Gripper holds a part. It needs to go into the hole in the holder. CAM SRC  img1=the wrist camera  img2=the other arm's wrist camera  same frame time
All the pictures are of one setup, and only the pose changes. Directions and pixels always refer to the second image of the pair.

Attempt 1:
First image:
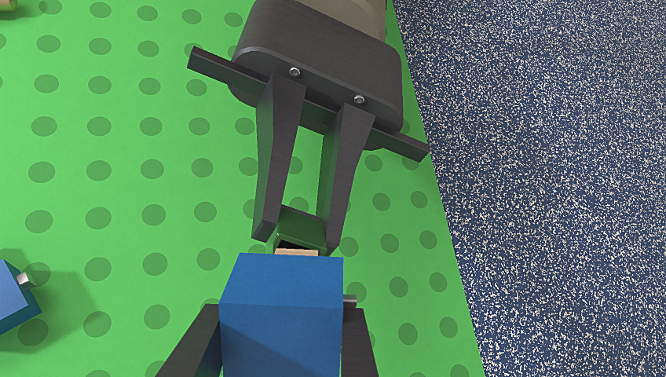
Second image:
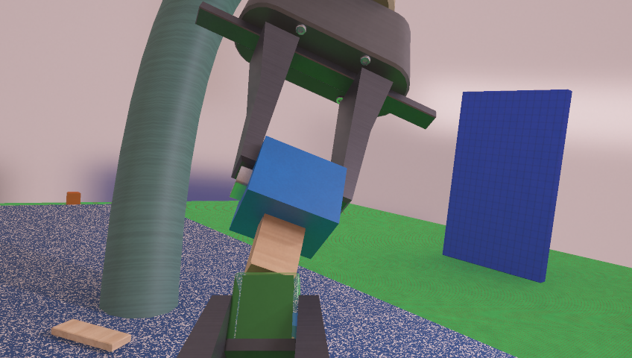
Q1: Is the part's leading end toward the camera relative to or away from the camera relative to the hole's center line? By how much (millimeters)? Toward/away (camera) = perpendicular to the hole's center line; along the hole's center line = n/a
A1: toward, 0.1 mm
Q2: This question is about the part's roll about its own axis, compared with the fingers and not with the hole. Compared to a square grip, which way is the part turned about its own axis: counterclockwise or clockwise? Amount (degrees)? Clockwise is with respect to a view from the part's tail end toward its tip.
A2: clockwise, 1 deg
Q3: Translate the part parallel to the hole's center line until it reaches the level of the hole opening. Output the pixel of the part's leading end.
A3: (268, 282)

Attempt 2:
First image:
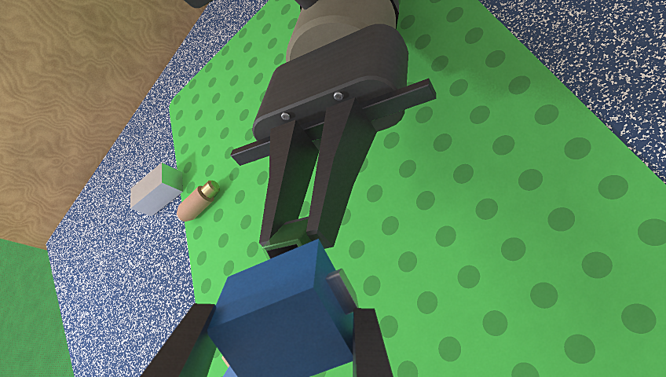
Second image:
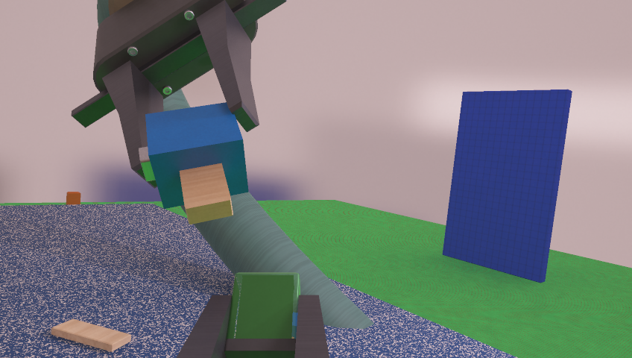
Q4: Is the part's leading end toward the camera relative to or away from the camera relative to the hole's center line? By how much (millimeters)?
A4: toward, 3.6 mm
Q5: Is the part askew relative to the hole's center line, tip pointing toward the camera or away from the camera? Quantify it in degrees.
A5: toward, 9 deg
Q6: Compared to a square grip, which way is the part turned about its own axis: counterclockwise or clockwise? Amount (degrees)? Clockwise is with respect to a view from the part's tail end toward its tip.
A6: counterclockwise, 27 deg
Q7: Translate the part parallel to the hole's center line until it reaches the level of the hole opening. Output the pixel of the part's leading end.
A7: (198, 269)

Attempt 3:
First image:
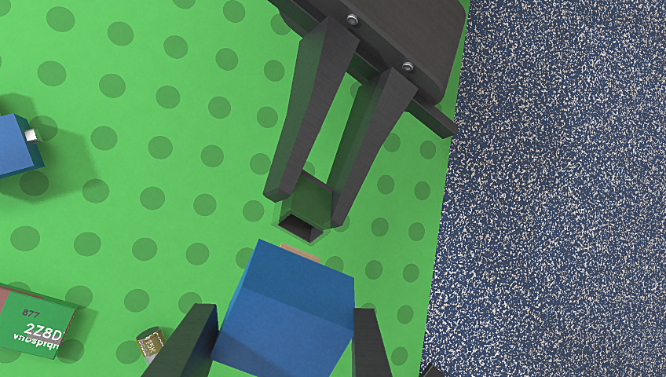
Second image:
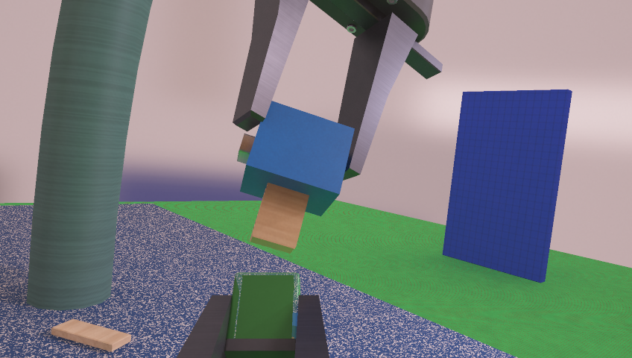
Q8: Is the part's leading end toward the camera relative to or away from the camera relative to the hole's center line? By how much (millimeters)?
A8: away, 0.1 mm
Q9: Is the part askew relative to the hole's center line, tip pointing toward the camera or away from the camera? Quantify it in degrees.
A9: away, 19 deg
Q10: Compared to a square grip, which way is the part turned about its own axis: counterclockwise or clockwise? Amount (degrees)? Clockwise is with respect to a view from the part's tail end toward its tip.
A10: clockwise, 24 deg
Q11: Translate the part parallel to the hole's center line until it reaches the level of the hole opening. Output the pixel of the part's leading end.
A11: (268, 282)

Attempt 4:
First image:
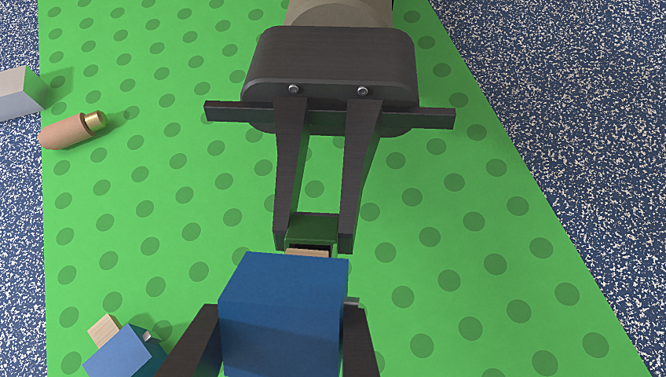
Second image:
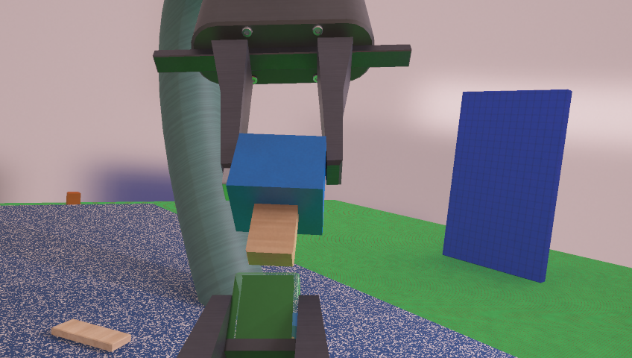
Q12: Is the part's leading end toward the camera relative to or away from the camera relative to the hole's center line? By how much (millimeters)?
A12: toward, 2.3 mm
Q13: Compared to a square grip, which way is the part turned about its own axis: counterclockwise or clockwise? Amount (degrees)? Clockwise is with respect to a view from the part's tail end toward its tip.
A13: 0 deg
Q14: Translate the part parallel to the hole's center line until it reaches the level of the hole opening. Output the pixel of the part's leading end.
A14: (268, 278)

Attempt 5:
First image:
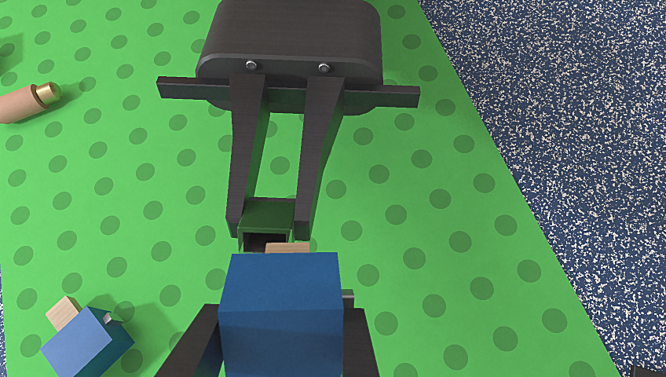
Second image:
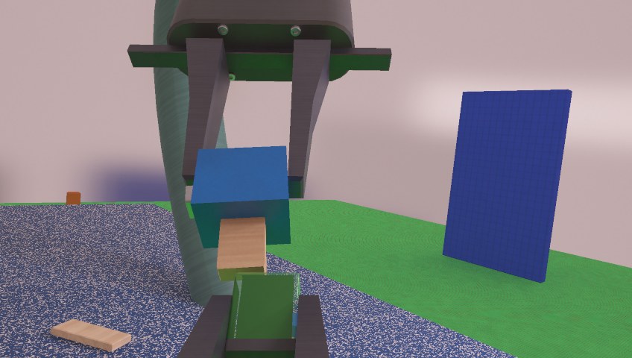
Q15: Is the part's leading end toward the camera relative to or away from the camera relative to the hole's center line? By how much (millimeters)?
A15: away, 2.2 mm
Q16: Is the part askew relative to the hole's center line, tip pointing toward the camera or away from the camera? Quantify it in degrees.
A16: toward, 1 deg
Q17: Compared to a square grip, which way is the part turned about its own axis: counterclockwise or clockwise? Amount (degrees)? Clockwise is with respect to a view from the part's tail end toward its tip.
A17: 0 deg
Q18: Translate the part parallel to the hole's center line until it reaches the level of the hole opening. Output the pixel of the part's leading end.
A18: (240, 283)

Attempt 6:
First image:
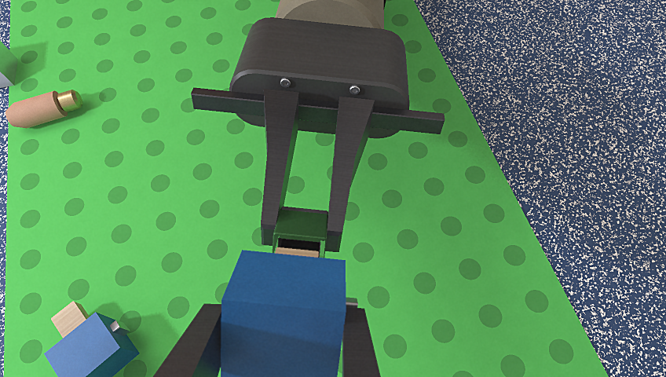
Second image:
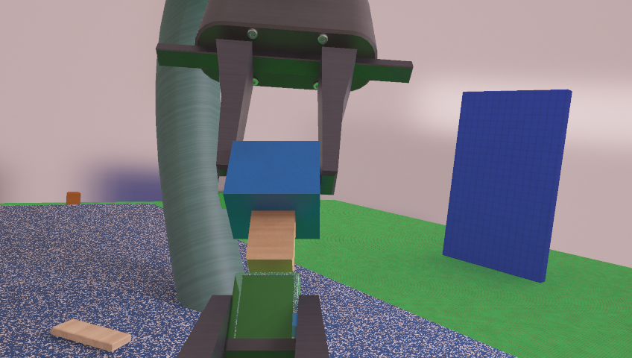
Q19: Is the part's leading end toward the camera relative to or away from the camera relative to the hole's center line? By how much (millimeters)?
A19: toward, 0.1 mm
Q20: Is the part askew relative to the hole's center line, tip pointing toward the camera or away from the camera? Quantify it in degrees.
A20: 0 deg
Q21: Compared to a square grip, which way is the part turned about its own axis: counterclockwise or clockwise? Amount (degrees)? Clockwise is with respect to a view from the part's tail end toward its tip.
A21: clockwise, 5 deg
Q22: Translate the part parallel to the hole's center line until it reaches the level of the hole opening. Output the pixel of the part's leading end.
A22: (268, 282)
